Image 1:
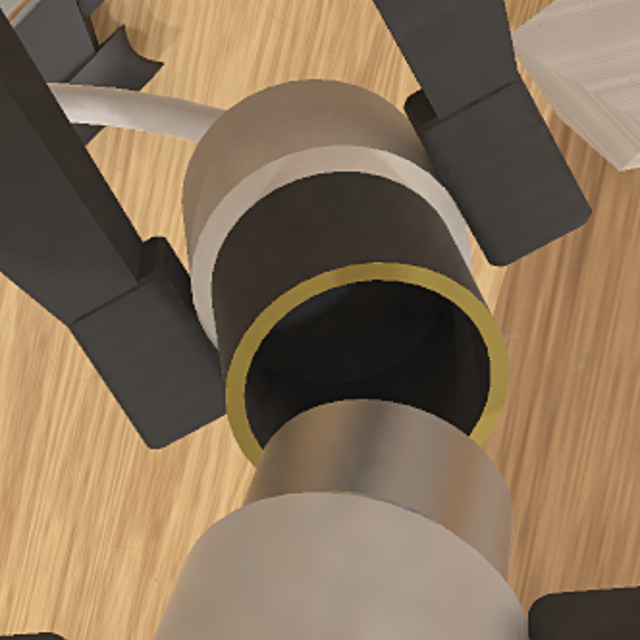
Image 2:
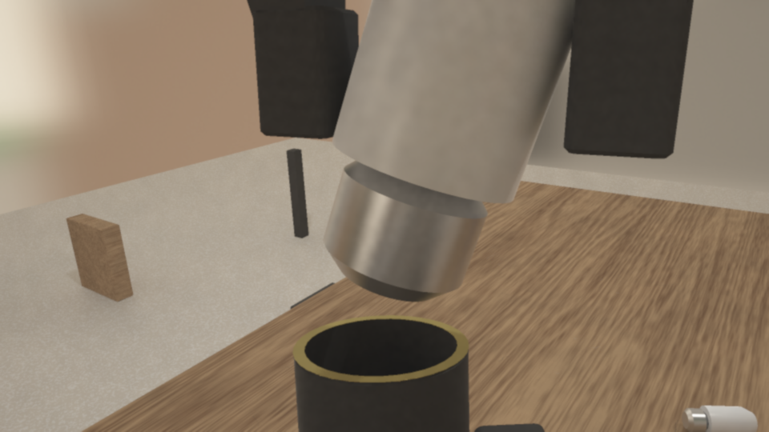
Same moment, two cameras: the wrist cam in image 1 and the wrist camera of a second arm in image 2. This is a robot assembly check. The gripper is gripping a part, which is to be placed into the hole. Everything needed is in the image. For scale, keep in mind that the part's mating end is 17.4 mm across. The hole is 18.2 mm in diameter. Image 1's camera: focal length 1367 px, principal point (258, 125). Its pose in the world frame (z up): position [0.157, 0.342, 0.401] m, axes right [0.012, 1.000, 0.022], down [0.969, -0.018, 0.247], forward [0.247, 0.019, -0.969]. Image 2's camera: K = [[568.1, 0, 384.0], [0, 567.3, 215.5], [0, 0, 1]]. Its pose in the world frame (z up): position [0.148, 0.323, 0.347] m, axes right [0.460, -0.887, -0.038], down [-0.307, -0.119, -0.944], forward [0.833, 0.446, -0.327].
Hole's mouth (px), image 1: (368, 388)
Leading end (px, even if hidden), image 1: (387, 480)
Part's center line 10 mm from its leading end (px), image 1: (362, 587)
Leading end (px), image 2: (387, 277)
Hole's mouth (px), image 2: (380, 344)
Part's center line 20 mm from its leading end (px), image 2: (439, 117)
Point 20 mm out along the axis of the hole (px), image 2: (374, 177)
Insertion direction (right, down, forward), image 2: [0.04, 0.99, 0.15]
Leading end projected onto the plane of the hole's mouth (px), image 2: (389, 337)
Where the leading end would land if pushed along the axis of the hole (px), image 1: (367, 413)
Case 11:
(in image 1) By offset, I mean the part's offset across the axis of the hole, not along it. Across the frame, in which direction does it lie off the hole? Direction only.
left
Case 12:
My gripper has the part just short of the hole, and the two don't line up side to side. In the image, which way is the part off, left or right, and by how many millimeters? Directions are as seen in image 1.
Left, 1 mm
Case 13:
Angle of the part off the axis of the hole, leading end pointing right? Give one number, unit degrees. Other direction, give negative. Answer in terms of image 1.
20
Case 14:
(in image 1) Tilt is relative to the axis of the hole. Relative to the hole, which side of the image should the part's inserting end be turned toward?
Left
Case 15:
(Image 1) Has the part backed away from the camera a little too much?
Yes
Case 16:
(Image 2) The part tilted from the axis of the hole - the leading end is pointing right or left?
Left
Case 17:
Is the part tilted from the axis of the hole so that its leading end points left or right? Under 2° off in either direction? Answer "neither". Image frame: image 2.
Left
